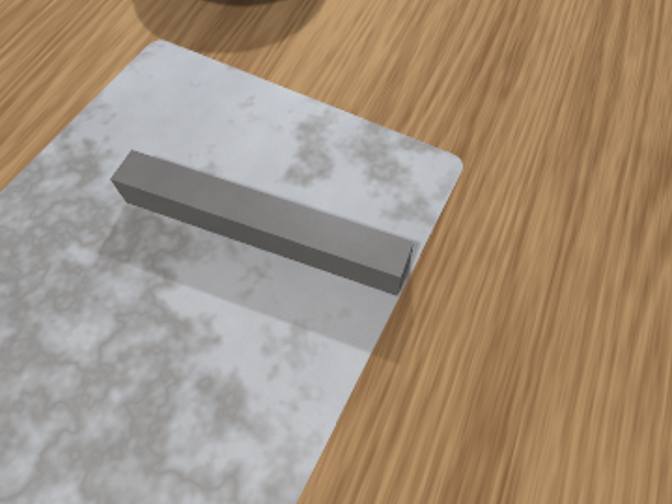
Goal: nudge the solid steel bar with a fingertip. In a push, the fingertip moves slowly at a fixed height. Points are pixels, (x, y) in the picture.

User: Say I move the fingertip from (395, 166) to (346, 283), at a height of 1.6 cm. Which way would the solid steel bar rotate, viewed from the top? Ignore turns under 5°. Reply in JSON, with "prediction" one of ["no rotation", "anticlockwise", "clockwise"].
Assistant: {"prediction": "clockwise"}
